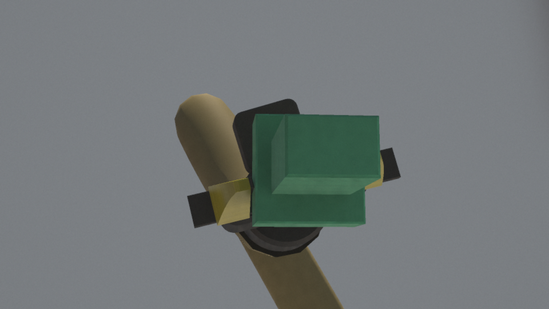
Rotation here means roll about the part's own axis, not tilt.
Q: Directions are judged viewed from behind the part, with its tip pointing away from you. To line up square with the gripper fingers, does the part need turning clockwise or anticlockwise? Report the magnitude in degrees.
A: clockwise, 14°

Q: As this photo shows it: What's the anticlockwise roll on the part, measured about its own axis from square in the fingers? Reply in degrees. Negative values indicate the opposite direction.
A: -14

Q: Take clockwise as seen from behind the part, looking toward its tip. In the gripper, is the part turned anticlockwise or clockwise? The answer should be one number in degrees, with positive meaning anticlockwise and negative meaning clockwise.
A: 14

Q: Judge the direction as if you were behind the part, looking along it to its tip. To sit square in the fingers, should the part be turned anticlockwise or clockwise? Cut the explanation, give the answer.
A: clockwise
